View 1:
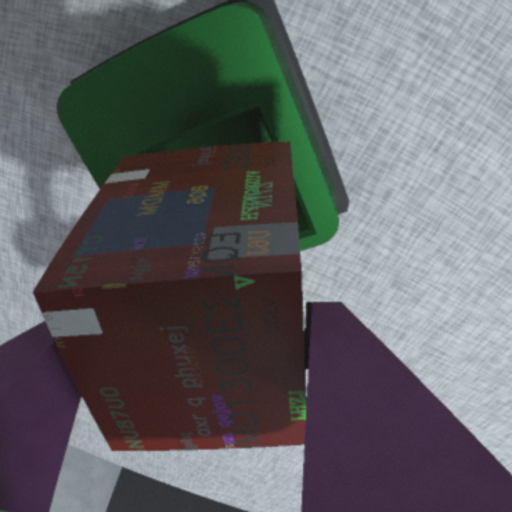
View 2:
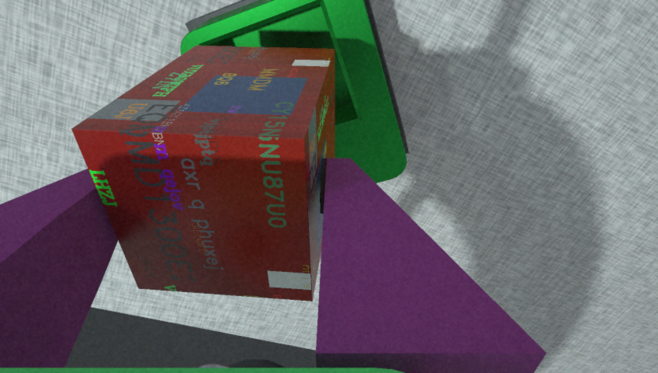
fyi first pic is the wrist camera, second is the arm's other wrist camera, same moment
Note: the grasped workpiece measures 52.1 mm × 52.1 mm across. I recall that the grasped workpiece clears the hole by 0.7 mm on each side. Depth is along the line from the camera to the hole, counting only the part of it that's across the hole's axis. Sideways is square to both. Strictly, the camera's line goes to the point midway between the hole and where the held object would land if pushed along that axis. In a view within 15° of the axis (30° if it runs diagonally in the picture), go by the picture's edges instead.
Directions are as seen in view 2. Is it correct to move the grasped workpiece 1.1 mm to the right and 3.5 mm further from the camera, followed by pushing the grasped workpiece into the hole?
Not yet. That move goes the wrong way. Swing the grasped workpiece's tail end 3° to the right, pivoting on its leading end. Roll it 19° anticlockwise, as seen from its tail end. Shift the grasped workpiece 1.1 mm to the right and 3.5 mm nearer to the camera. Then push it straight in.
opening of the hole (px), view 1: (220, 195)
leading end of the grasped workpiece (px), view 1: (214, 220)
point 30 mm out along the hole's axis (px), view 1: (205, 235)
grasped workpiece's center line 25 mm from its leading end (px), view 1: (205, 261)
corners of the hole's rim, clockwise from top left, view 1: (128, 162), (258, 107), (310, 231), (191, 270)
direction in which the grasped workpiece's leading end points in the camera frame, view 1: [-0.09, -0.66, 0.74]
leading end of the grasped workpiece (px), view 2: (271, 113)
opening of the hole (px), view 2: (285, 85)
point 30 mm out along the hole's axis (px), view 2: (274, 111)
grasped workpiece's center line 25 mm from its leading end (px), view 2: (254, 141)
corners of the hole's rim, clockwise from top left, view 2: (204, 47), (319, 4), (358, 120), (256, 150)
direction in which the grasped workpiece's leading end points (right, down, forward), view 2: [0.09, -0.55, 0.83]
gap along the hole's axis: 25.1 mm
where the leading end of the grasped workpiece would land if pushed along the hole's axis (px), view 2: (280, 91)
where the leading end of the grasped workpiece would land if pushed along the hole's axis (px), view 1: (225, 189)
